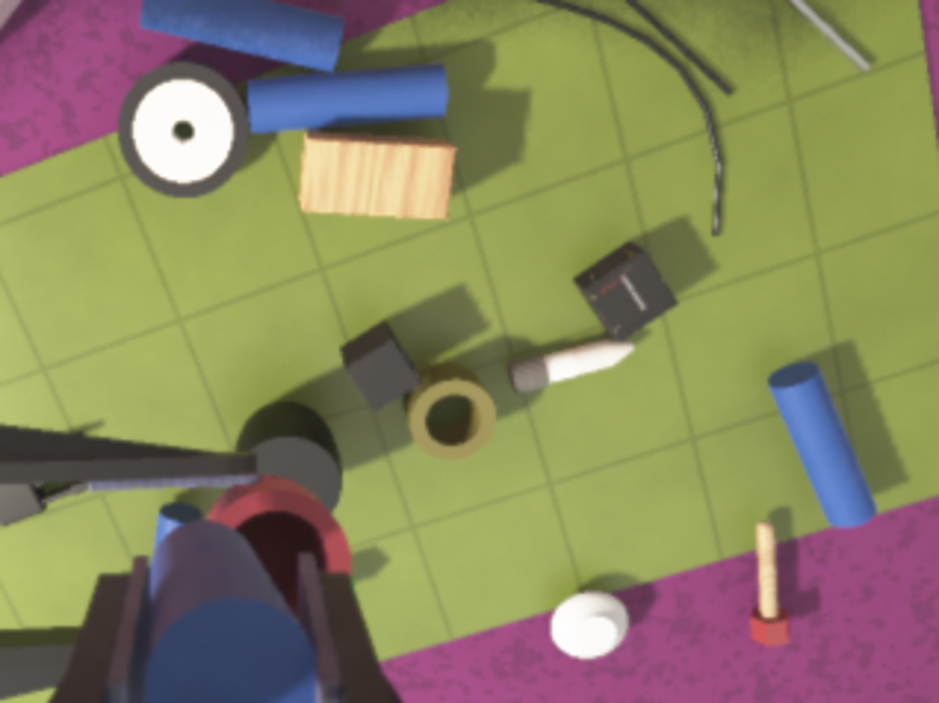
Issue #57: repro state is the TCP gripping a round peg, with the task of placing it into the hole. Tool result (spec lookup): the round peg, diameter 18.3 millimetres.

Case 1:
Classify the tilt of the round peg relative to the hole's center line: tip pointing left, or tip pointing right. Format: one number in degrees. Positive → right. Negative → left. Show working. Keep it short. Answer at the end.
Tip at x=203, y=573
50 mm back along its center line: x=221, y=643
If it were straight, that would be at x=195, y=644
The difference has a component of 26.7 px right
At about 8.25 px/mm, that's 26.7 / 8.25 = 3.2 mm
Its back end leans asin(3.2 / 50) = 4° that way, so its tip points left
Answer: -4
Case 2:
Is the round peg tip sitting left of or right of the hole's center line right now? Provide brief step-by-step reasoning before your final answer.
Tip at x=203, y=573, hole at x=275, y=566
Gap along the axis ≈ 8.6 mm
Pushed straight in, it lands at x=204, y=564
Its miss has a component of 71.5 px left
Scale that way ≈ 5.57 px/mm
Offset = 71.5 / 5.57 = 12.8 mm
Answer: Left
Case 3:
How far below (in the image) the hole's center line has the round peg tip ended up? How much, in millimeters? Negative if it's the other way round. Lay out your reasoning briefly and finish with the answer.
Tip at x=203, y=573, hole at x=275, y=566
Gap along the axis ≈ 8.6 mm
Pushed straight in, it lands at x=204, y=564
Its miss has a component of 1.3 px up in the image
Scale that way ≈ 5.57 px/mm
Offset = 1.3 / 5.57 = 0.2 mm
Answer: -0.2
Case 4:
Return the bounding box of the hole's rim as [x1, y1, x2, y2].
[220, 510, 331, 621]
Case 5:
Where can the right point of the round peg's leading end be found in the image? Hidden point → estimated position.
x=256, y=572
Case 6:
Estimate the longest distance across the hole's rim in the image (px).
111 px
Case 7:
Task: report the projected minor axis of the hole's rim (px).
110 px
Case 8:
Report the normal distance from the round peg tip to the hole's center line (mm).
12.8 mm
